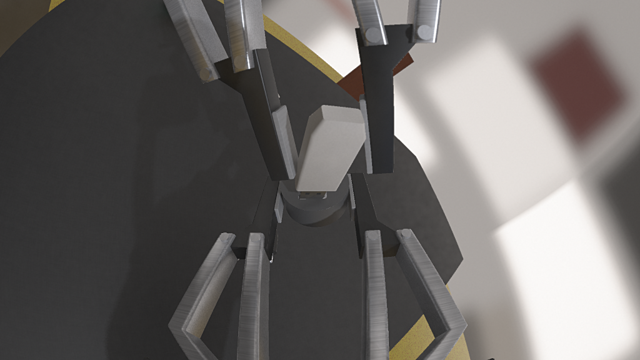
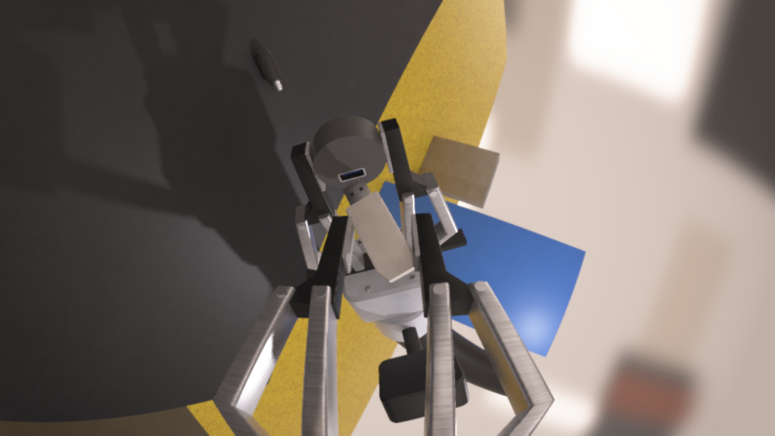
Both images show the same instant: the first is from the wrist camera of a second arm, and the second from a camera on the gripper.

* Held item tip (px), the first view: [310, 194]
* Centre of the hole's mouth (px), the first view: [312, 193]
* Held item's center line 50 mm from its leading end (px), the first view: [340, 120]
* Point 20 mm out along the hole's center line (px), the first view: [309, 166]
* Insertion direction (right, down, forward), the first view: [0.04, 0.65, 0.76]
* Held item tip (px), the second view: [353, 185]
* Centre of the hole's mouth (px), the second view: [352, 175]
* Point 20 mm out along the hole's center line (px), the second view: [357, 206]
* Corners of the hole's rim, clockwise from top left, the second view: [339, 175], [362, 168], [364, 174], [342, 180]
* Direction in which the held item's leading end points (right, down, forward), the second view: [-0.46, -0.80, 0.38]
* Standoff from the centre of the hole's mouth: 0.37 cm
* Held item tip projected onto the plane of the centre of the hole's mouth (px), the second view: [352, 179]
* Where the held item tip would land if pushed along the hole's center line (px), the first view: [310, 199]
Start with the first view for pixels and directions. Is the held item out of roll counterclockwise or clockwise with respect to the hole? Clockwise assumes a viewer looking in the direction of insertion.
Counterclockwise
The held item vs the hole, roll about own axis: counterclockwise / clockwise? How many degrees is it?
Counterclockwise, 7°
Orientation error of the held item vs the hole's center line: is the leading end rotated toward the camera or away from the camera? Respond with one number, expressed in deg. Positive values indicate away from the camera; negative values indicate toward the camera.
11
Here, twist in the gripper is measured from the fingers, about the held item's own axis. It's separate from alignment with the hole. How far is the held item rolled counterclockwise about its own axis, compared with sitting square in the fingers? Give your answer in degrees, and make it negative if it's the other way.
11
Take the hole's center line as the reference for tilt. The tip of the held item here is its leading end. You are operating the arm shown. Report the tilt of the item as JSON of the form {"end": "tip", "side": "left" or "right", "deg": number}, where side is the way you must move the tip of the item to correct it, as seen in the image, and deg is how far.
{"end": "tip", "side": "right", "deg": 14}
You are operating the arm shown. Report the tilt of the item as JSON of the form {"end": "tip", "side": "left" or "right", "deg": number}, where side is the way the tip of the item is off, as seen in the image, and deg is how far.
{"end": "tip", "side": "left", "deg": 14}
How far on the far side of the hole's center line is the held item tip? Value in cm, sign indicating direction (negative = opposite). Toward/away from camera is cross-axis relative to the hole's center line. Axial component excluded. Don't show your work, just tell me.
-0.35
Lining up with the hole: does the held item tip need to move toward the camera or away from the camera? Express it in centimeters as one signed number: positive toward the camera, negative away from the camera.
-0.35
